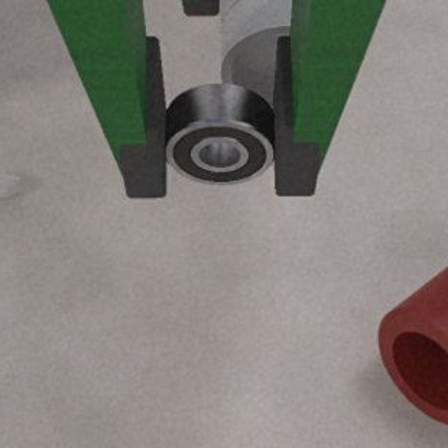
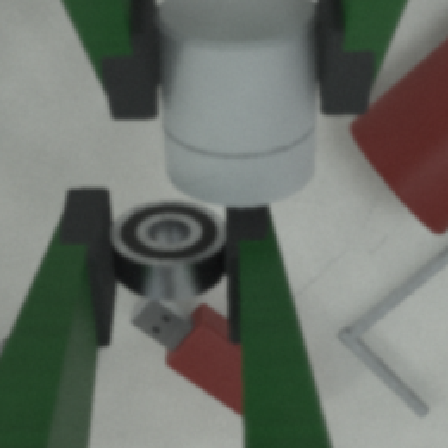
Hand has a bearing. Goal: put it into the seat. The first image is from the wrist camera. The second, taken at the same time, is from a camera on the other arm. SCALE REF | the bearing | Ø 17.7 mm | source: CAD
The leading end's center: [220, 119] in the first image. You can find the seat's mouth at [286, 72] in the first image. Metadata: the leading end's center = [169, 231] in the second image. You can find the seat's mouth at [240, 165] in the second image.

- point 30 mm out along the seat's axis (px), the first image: [293, 230]
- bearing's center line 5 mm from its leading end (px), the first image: [219, 145]
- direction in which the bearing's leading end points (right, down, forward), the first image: [0.01, -0.94, 0.35]
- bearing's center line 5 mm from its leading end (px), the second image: [170, 258]
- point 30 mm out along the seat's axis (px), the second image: [244, 322]
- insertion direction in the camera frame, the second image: [-0.01, -0.74, -0.67]
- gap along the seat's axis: 10.4 mm
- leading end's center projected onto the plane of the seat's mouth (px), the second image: [164, 172]
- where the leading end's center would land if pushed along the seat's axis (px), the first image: [219, 67]

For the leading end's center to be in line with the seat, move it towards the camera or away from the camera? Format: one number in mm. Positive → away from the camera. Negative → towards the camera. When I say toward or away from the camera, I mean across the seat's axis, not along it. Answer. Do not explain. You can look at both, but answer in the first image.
2.0

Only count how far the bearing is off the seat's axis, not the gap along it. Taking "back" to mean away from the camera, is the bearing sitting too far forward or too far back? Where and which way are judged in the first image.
too far forward

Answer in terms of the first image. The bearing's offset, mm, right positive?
-11.1 mm

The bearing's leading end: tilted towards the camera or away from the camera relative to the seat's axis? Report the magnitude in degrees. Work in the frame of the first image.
0.7° away

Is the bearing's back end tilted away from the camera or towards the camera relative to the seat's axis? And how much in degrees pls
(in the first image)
0.7° towards

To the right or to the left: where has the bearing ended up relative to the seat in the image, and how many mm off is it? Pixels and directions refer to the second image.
To the left, 11.2 mm

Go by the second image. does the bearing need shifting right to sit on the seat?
yes
